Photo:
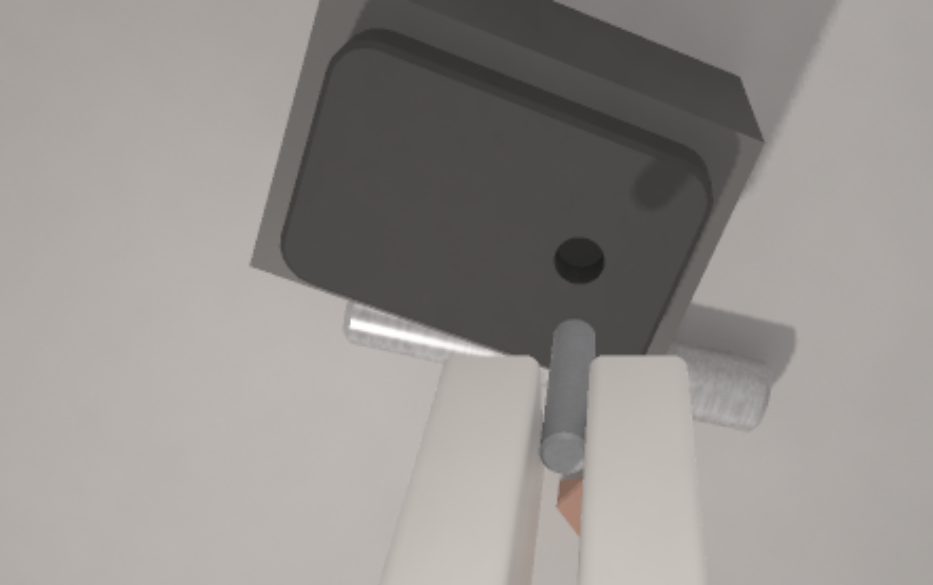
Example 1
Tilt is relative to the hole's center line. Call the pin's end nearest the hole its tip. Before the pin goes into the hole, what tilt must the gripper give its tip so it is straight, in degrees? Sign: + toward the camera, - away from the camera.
-2°
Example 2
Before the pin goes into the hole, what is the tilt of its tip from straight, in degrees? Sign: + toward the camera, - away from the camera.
+2°
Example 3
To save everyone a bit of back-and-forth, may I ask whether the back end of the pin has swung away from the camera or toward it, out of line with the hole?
Away
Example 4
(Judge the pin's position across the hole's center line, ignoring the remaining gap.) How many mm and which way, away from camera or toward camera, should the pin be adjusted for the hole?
3 mm toward the camera.
